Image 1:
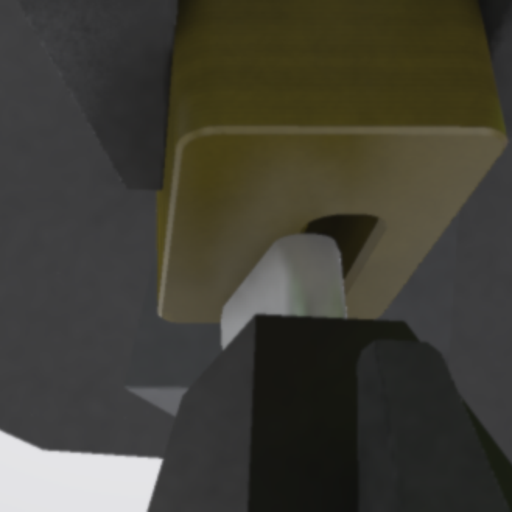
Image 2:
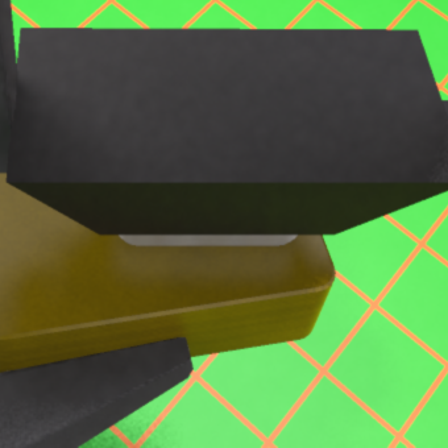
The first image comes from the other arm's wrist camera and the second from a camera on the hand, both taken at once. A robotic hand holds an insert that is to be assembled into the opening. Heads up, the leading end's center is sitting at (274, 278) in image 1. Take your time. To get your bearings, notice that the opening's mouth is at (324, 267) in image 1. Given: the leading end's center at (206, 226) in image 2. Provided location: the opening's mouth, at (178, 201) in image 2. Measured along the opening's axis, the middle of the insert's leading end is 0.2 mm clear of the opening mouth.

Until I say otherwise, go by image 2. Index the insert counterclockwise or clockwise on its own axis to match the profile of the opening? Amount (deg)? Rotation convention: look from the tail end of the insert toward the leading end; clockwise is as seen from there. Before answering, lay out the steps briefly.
Across its leading end, its midline runs from (118, 226) to (293, 226)
Matched to the opening, that would run from (120, 239) to (290, 214)
So it's rolled about 9° clockwise
Final answer: counterclockwise, 9°
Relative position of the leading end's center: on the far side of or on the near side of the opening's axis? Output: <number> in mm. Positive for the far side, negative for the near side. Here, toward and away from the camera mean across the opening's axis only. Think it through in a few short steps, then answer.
Image 2: leading end at (206, 226), opening at (178, 201)
Image 1: leading end at (274, 278), opening at (324, 267)
Let g be the gap along the axis, d the offset away from image 2's camera, and s the offset to the right in image 2
s ≈ 5.0 mm
In image 2 it looks -3.4 mm out along the axis: 0.57 g + 0.82 d - 0.03 s = -3.4
In image 1 it looks 0.8 mm out along the axis: 0.94 g + 0.19 d + 0.29 s = 0.8
Solving: g = 0.1 mm, d = -4.1 mm
Final answer: -4.1
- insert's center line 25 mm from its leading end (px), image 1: (290, 494)
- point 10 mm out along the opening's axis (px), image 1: (332, 349)
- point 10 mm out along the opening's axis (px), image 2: (183, 165)
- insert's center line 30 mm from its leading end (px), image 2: (228, 104)
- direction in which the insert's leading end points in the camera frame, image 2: [-0.02, 0.64, 0.77]
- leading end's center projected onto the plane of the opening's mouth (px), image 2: (206, 227)
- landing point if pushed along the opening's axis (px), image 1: (274, 277)
